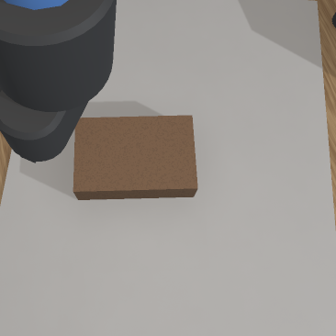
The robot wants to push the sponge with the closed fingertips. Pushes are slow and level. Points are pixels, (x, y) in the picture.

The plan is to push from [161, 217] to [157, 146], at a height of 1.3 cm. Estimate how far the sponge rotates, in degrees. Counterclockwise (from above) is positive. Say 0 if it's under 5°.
39
